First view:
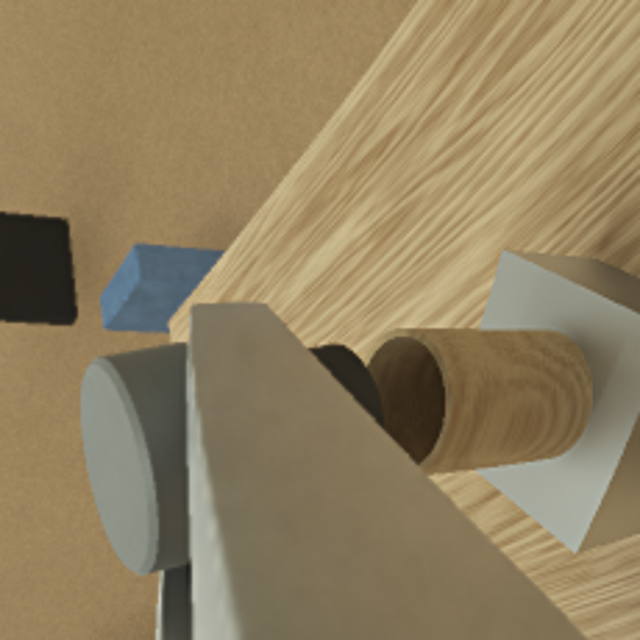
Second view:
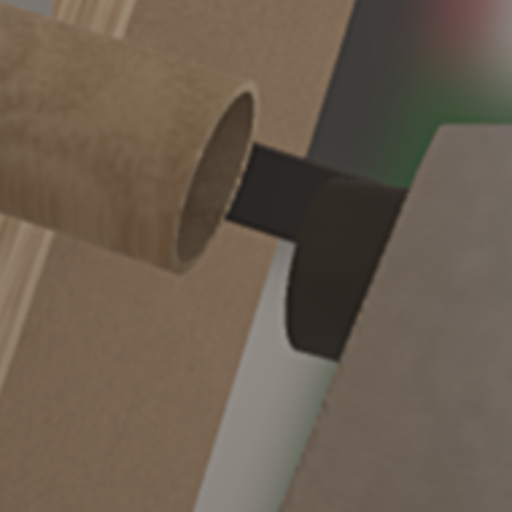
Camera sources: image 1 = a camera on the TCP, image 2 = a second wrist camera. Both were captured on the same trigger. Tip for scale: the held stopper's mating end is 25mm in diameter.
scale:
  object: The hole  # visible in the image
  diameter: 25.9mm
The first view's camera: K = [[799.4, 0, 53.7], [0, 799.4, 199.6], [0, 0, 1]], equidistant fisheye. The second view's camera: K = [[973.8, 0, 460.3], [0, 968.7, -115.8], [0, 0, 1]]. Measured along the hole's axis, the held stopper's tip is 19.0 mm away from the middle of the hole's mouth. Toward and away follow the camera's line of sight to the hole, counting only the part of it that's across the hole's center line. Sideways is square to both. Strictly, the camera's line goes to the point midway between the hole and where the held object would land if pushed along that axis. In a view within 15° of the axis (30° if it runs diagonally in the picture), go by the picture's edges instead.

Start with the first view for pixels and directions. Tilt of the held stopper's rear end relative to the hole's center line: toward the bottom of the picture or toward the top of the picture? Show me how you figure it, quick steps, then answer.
Tip at (344, 410)
30 mm back along its center line: (185, 451)
If it were straight, that would be at (189, 413)
The difference has a component of 39.0 px toward the bottom of the picture
At about 6.31 px/mm, that's 39.0 / 6.31 = 6.2 mm
Its rear end leans asin(6.2 / 30) = 12° that way, so its tip points toward the top of the picture
Answer: down
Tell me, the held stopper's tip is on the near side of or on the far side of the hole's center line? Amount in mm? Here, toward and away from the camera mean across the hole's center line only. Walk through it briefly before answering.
The first view: tip at (344, 410), hole at (400, 403)
The second view: tip at (319, 262), hole at (218, 175)
Let g be the gap along the axis, d the offset away from the first view's camera, and s the offset downward in the first view
s ≈ 0.9 mm
In the first view it looks 9.7 mm out along the axis: 0.76 g + 0.65 d = 9.7
In the second view it looks 6.9 mm across the axis (down is positive): -0.99 d - 0.16 s = 6.9
Solving: g = 18.8 mm, d = -7.1 mm
Answer: near side, 7.1 mm
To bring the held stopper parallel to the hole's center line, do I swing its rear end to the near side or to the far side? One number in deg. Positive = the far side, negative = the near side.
-5
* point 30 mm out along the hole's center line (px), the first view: (269, 407)
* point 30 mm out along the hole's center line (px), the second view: (408, 237)
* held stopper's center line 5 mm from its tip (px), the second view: (352, 269)
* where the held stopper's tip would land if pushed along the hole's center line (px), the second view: (196, 221)
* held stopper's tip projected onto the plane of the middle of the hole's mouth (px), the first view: (424, 407)
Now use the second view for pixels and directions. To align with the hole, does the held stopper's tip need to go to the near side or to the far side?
far side
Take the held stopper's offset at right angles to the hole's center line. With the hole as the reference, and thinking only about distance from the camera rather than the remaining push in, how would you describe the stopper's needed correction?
Further from the camera
